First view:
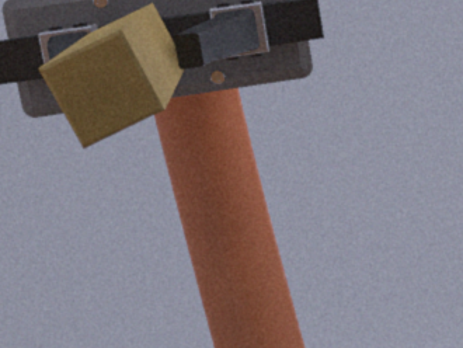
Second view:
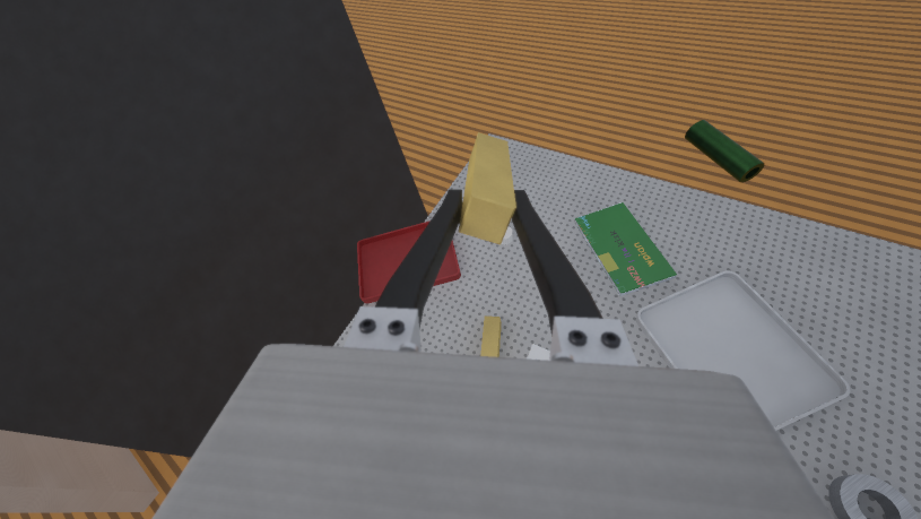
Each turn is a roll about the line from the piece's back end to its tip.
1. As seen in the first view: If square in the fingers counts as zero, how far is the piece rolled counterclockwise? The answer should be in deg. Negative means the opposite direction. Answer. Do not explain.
18
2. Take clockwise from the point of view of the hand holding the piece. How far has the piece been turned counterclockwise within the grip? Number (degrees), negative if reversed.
-18
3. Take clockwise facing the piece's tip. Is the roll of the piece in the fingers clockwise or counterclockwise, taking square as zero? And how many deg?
Counterclockwise, 18°
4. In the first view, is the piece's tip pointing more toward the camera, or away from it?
Toward
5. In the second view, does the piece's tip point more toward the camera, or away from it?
Away
